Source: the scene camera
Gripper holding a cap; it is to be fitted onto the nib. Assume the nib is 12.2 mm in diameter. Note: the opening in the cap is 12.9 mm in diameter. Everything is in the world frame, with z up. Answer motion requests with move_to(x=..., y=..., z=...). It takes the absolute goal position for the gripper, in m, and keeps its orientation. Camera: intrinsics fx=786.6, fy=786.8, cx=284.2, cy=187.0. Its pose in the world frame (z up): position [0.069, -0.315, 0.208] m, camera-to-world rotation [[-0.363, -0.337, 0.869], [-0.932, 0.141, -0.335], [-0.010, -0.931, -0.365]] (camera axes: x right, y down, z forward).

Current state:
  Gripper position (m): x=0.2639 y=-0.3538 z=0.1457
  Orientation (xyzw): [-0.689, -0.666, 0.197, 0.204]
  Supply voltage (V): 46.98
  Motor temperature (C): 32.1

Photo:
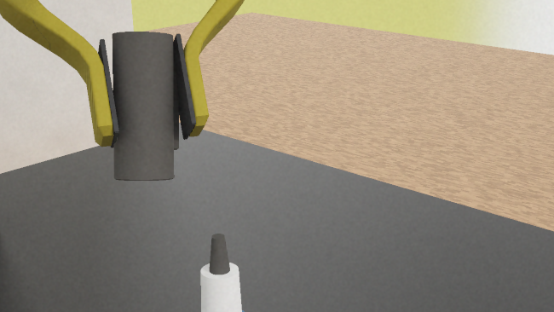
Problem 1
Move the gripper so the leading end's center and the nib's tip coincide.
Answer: move_to(x=0.2647, y=-0.3736, z=0.1251)
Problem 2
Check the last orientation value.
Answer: [-0.689, -0.666, 0.197, 0.204]
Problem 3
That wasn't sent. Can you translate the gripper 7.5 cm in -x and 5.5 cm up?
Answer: move_to(x=0.1889, y=-0.3538, z=0.2007)
